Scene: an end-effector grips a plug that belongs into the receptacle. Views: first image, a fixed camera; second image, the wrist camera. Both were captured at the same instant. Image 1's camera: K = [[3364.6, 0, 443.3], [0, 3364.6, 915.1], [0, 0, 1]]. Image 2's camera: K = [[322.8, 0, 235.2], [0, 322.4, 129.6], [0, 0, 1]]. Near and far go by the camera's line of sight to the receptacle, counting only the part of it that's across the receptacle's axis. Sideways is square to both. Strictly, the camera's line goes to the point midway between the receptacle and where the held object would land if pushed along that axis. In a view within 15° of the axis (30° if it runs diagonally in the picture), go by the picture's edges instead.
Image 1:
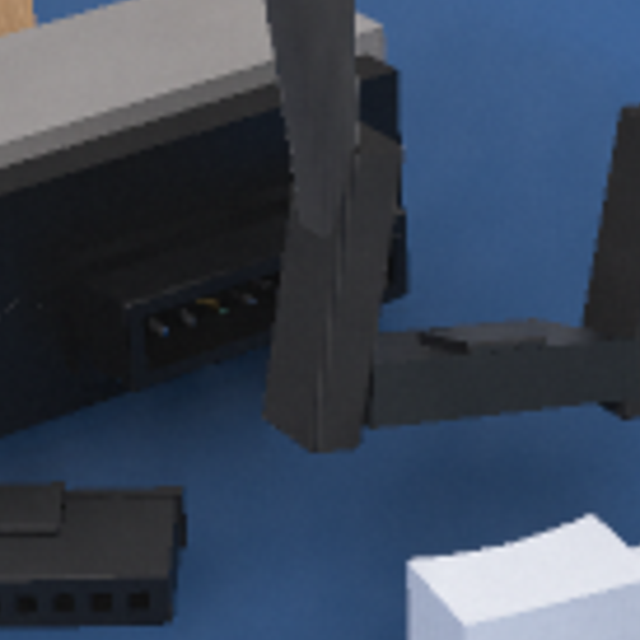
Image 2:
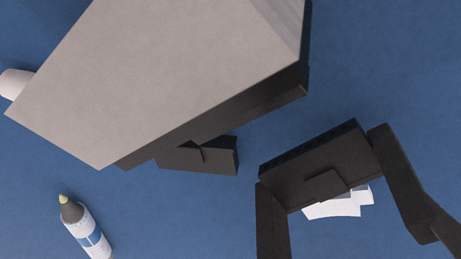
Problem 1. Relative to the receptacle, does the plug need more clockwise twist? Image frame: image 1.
No.
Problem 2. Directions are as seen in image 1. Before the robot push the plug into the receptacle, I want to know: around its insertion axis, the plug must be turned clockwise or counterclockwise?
Counterclockwise
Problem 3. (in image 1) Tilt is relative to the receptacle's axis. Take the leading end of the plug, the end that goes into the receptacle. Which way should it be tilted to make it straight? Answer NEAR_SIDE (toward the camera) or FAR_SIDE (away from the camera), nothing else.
NEAR_SIDE
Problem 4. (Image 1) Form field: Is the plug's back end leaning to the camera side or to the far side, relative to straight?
The back end leans 8° to the camera side.
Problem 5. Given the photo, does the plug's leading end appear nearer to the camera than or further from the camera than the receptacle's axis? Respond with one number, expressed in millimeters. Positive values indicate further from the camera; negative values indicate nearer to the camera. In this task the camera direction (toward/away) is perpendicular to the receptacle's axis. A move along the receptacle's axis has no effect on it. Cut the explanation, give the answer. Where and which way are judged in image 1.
2.8
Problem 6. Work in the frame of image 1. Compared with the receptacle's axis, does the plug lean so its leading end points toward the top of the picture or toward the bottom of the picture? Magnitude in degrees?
10° down
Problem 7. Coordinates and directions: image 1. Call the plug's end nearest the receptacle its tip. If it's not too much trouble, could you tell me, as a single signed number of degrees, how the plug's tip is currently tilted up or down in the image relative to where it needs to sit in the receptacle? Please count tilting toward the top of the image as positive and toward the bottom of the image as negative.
-10°
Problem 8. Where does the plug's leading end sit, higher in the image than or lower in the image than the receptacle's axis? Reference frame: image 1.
Higher
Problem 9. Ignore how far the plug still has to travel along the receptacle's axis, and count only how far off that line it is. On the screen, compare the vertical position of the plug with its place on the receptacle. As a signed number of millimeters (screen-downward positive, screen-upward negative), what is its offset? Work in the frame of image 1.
-2.4 mm
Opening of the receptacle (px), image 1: (272, 300)
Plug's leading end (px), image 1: (409, 358)
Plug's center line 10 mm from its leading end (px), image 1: (459, 370)
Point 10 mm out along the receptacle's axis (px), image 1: (320, 329)
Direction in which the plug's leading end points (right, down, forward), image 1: [-0.59, -0.26, 0.76]
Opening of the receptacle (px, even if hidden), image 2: (249, 109)
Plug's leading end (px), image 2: (303, 148)
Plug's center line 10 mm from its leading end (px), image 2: (319, 169)
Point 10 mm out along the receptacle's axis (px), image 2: (270, 129)
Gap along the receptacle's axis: 22.9 mm
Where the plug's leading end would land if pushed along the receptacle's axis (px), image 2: (258, 105)
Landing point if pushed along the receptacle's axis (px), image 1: (297, 292)
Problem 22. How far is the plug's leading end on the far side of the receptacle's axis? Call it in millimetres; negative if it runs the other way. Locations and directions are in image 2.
-2.2
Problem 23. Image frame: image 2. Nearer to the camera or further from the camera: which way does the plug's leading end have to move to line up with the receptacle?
Further
